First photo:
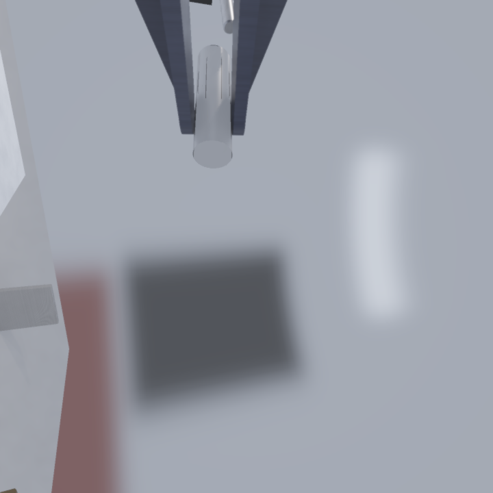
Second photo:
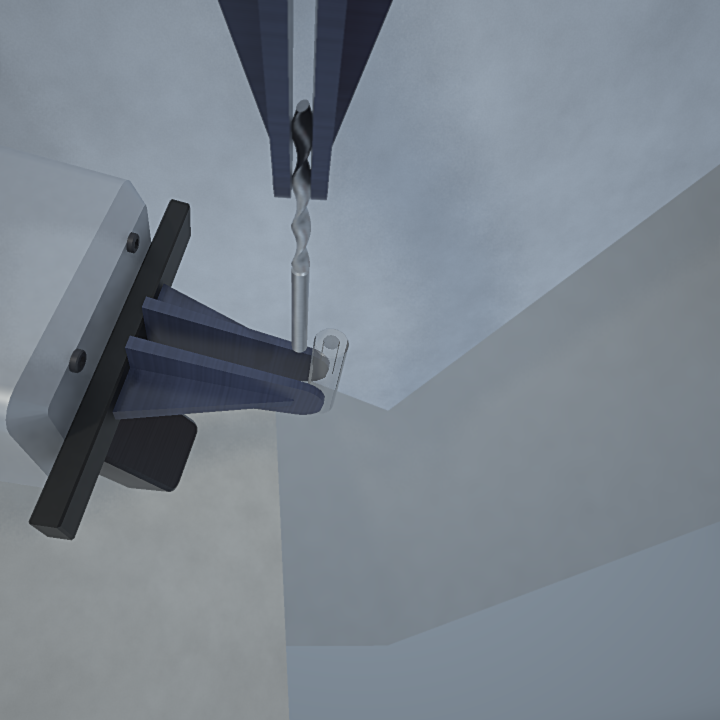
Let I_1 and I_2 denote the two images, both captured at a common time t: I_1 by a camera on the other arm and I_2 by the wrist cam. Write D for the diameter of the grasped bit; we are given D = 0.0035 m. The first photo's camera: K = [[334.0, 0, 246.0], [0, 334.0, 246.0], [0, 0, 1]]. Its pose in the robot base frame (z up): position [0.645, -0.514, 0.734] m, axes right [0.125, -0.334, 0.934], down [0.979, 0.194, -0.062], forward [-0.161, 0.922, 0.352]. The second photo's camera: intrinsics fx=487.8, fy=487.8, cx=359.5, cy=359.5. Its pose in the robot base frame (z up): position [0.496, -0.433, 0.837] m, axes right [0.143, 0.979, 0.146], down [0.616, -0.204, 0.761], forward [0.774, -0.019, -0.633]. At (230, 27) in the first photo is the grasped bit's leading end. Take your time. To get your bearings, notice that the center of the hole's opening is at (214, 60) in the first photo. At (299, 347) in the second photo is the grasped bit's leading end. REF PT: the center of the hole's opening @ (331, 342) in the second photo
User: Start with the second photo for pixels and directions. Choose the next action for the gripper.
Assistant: Tilt the grasped bit's rear end 3.0° right and 4.6° closer to the camera, pivoting on its leading end. Move the grasped bit 7.3 mm right and 3.9 mm farther from the camera. Then guide it straight in.
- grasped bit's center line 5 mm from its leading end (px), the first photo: (228, 15)
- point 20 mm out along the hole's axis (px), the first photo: (214, 16)
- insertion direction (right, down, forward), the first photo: [0.04, 0.88, -0.47]
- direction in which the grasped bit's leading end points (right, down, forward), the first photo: [0.11, 0.91, -0.41]
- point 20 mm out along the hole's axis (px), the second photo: (341, 290)
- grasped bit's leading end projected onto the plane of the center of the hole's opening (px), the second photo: (298, 351)
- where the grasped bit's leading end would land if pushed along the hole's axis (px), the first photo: (230, 32)
